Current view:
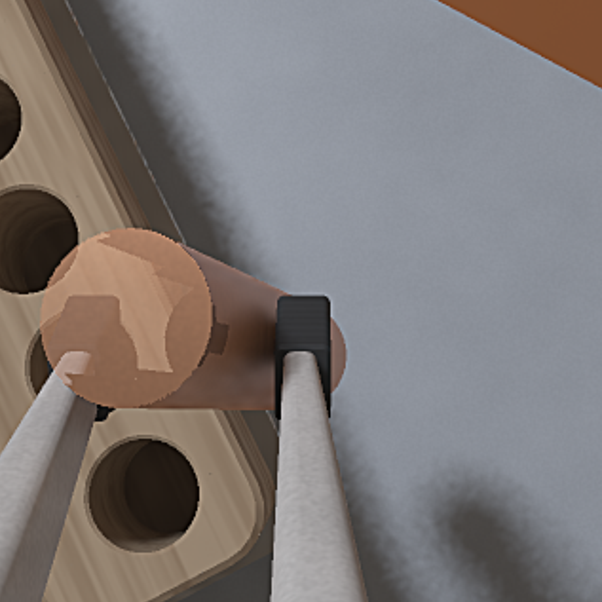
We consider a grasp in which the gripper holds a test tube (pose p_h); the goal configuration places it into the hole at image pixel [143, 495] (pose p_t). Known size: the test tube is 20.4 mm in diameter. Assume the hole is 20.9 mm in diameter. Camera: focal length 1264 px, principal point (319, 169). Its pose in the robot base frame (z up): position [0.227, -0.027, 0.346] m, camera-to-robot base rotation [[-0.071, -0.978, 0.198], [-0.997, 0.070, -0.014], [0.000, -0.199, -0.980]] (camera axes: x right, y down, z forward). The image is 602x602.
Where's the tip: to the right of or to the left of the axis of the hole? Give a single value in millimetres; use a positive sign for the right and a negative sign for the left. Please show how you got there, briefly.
Tip at (294, 355), hole at (143, 495)
Gap along the axis ≈ 3.2 mm
Pushed straight in, it lands at (294, 356)
Its miss has a component of 148.9 px to the right
Scale that way ≈ 5.27 px/mm
Offset = 148.9 / 5.27 = 28.3 mm
Answer: +28.3

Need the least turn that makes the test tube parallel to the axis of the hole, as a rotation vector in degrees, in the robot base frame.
[10, 0, 0]

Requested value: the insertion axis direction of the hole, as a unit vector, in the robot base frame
[0.00, 0.00, -1.00]

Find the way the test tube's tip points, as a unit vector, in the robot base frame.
[0.00, -0.17, -0.98]

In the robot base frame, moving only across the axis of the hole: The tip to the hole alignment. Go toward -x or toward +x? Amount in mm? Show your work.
Move to the right ≈ -28.2 mm, along [-0.07, -1.00, 0.00]
Move toward the bottom of the picture ≈ 25.8 mm, along [-1.00, 0.07, 0.00]
x: -28.2 × -0.07 + 25.8 × -1.0 = -23.8 mm
Answer: 23.8 mm -x

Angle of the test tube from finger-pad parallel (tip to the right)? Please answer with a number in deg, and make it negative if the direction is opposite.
+10

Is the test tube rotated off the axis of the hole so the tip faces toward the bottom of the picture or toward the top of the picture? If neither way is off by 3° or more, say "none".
none

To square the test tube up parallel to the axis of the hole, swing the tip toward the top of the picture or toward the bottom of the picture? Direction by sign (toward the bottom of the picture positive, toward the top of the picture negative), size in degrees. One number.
0

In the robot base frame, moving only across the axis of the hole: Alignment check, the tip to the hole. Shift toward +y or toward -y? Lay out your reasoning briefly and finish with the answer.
Move to the right ≈ -28.2 mm, along [-0.07, -1.00, 0.00]
Move toward the bottom of the picture ≈ 25.8 mm, along [-1.00, 0.07, 0.00]
y: -28.2 × -1.0 + 25.8 × 0.07 = 30.0 mm
Answer: +y

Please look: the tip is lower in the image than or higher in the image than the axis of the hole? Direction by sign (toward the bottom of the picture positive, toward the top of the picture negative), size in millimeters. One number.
-25.8

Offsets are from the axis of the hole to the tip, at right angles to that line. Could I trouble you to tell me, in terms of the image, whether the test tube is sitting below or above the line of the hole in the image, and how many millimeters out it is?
Above, 25.8 mm

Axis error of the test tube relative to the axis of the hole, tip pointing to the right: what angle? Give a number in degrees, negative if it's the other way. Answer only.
+10

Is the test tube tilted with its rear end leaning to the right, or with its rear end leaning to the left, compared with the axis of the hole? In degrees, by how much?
10° left
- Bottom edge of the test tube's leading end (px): (294, 405)
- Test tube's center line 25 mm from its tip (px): (265, 349)
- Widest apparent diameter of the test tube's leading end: 98 px
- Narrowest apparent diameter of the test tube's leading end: 94 px
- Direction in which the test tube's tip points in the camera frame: [0.17, 0.19, 0.97]
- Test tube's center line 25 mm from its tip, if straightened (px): (291, 347)
